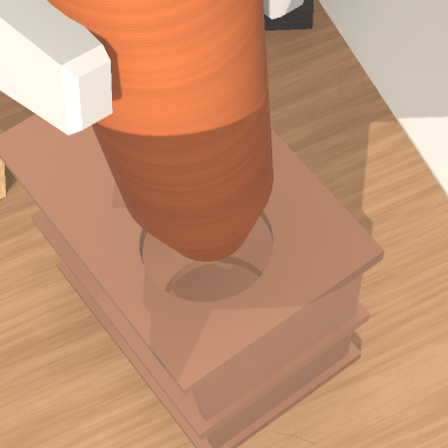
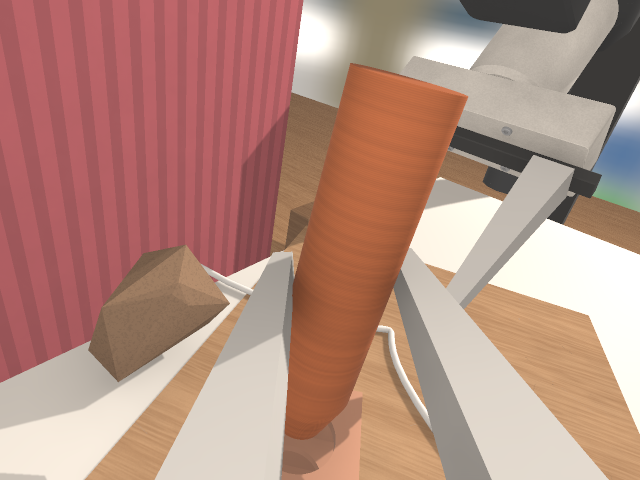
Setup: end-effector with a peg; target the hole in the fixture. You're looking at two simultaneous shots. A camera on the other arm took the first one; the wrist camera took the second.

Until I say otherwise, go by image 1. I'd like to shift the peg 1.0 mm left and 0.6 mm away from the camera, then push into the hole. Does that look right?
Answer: Not yet. Tilt the peg's rear end 4.7 degrees away from the camera, pivoting on its lower end. Then make that move, and guide it straight in.
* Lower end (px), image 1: (207, 221)
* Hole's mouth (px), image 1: (206, 241)
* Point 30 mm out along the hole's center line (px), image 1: (191, 156)
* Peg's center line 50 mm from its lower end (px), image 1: (170, 62)
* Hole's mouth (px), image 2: (296, 434)
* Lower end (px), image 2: (299, 417)
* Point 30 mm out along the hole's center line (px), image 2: (309, 380)
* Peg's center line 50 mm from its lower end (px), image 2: (332, 313)
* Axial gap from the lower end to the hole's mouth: 8.7 mm
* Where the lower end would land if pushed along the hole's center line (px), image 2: (295, 431)
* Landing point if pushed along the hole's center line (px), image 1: (211, 243)
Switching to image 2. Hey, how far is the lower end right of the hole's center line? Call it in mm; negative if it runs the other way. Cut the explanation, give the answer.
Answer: -0.6
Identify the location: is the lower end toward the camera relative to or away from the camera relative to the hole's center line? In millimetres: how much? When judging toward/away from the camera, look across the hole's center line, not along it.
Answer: Away, 1.0 mm
